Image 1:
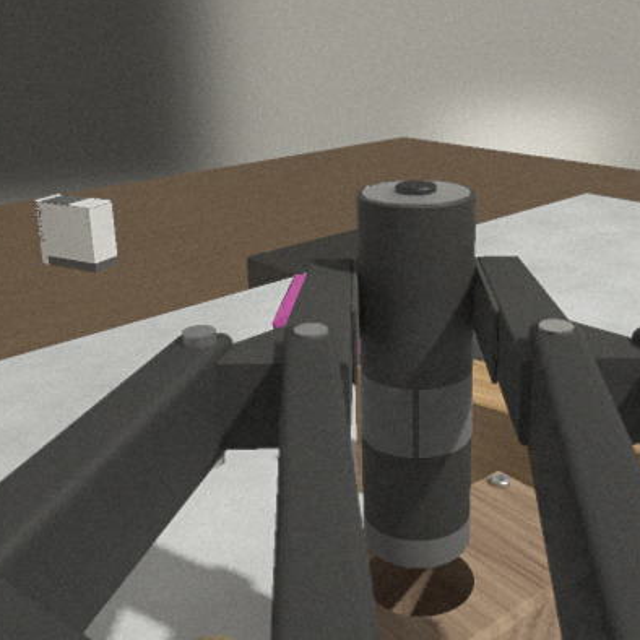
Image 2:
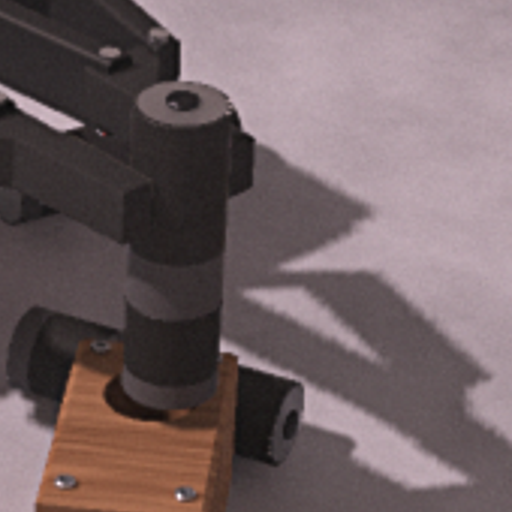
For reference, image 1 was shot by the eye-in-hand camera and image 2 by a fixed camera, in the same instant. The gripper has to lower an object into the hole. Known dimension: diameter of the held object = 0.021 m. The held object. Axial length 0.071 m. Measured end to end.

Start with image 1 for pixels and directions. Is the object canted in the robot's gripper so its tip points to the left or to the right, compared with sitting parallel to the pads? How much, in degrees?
0°
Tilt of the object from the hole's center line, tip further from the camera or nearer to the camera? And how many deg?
0°
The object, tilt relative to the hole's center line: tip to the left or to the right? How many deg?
0°
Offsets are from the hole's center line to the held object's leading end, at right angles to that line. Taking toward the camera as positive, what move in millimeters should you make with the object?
5.6 mm
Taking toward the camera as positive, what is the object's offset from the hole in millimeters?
-5.6 mm
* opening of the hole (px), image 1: (418, 577)
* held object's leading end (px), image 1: (416, 535)
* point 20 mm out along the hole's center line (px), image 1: (418, 487)
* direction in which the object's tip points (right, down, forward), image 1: [0.02, 0.96, 0.28]
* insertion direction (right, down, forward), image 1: [0.02, 0.96, 0.28]
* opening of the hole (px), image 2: (151, 394)
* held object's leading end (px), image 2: (169, 384)
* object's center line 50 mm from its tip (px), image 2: (178, 187)
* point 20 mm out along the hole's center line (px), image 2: (154, 318)
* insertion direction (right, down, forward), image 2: [-0.06, 0.82, 0.56]
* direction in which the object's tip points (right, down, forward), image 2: [-0.06, 0.82, 0.56]
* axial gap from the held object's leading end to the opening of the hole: 5.6 mm
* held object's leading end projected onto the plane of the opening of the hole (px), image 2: (168, 405)
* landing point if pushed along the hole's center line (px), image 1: (416, 559)
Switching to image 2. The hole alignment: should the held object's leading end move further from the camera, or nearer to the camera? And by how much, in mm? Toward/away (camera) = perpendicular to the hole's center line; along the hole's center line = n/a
further, 4.0 mm
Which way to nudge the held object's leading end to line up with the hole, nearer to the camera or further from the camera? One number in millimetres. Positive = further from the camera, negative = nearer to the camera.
4.0
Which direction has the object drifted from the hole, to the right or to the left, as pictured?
It has drifted to the right.
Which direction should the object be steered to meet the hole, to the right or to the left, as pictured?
It should be steered to the left.
